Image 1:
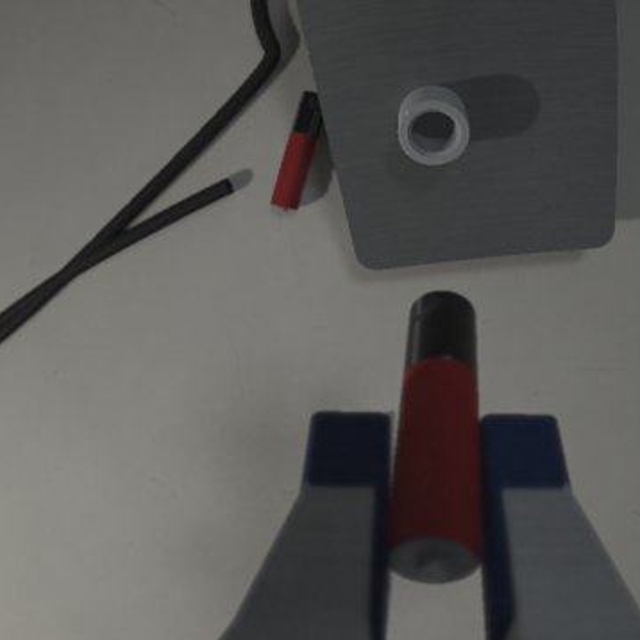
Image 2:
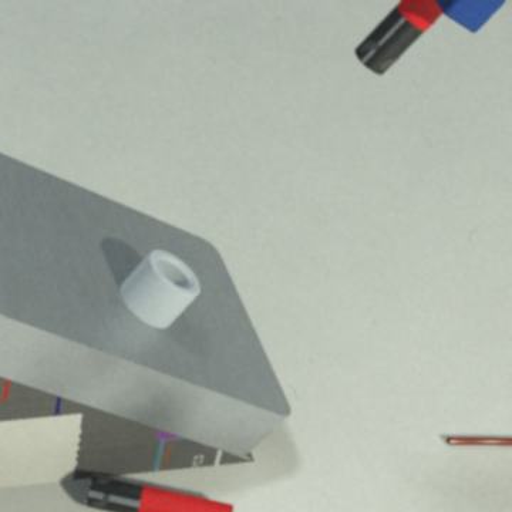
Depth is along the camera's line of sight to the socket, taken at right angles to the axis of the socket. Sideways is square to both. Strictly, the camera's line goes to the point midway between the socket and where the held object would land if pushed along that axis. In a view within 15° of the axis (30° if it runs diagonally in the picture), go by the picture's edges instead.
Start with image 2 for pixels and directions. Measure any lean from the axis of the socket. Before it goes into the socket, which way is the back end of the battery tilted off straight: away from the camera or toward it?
The back end is tilted 3° toward the camera.

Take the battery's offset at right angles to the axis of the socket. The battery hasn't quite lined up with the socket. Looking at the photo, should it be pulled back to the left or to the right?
It should be pulled back to the left.

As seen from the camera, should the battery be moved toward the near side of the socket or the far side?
far

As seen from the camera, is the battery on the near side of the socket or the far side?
near
